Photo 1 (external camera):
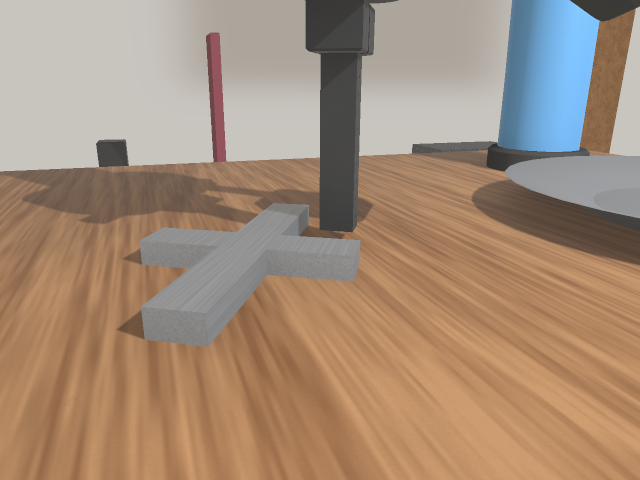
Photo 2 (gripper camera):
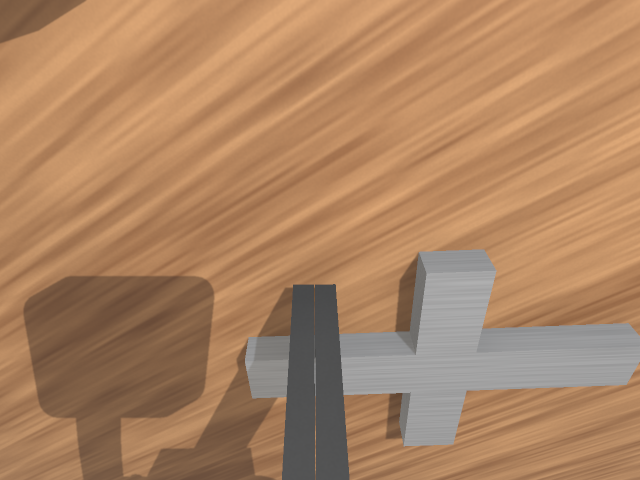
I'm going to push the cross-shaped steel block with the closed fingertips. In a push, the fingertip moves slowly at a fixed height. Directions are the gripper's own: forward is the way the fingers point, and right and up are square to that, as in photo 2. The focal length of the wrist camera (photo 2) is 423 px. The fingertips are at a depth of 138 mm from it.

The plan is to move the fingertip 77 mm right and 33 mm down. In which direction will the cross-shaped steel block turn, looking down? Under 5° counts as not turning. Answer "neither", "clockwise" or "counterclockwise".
clockwise

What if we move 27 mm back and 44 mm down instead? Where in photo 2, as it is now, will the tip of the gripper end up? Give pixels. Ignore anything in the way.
[315, 458]

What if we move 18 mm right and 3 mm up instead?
[371, 296]

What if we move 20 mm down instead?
[314, 345]

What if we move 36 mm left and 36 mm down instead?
[219, 376]
